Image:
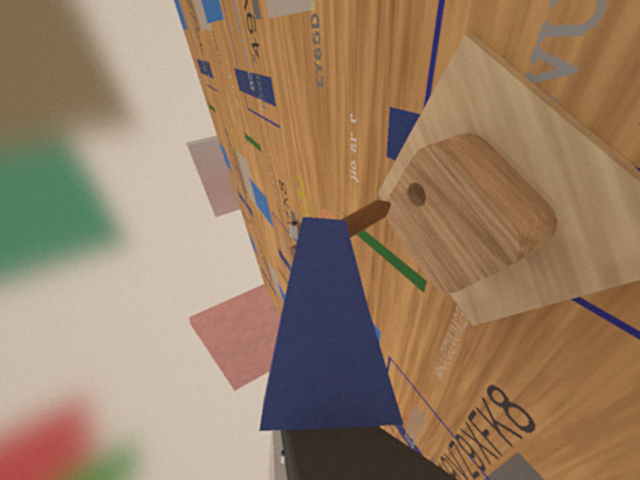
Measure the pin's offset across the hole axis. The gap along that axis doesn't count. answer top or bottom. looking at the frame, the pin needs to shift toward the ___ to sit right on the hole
bottom
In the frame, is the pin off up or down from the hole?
up
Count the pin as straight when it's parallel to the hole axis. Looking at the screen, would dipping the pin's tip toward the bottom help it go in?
Yes
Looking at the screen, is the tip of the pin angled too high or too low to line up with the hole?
Too high
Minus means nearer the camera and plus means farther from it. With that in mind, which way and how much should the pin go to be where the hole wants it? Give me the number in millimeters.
-2.4 mm
